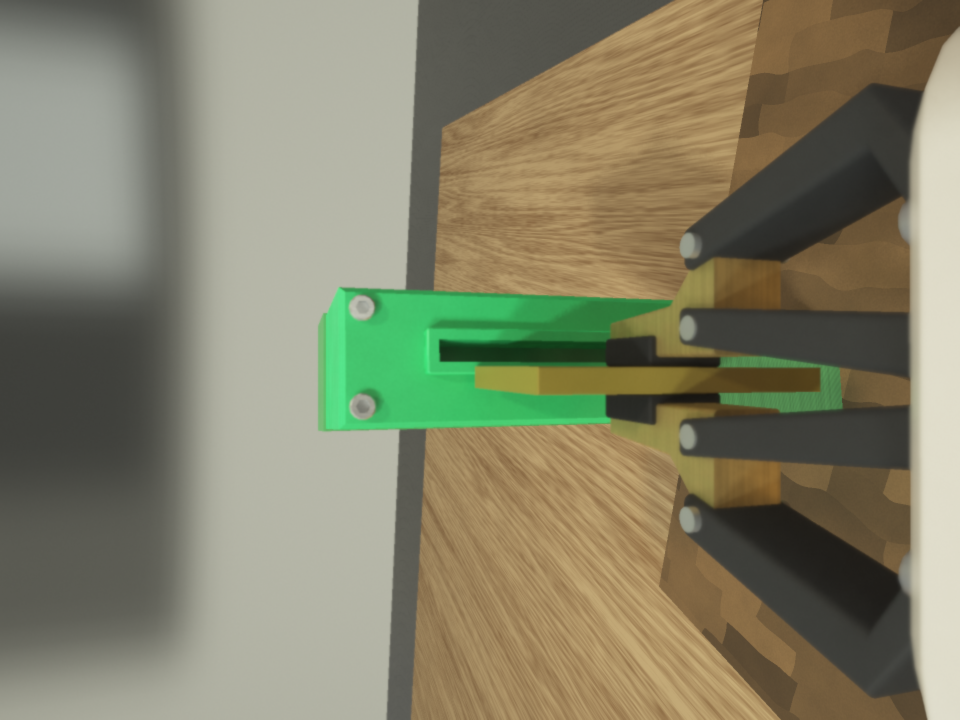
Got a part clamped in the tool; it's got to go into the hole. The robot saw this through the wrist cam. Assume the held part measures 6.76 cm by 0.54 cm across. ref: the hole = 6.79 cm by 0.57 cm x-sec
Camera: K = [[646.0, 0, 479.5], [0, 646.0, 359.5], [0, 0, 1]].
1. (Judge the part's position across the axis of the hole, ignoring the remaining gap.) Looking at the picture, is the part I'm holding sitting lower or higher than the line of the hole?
lower
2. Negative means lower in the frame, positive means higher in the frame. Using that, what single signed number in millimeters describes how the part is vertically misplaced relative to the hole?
-8 mm
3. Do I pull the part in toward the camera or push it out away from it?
Pull it in toward the camera, 7 mm.
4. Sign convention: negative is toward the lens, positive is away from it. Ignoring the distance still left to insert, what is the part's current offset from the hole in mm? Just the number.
7
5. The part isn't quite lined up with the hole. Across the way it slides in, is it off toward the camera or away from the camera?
away
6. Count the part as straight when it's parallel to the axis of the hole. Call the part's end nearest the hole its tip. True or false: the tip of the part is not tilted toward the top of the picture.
False
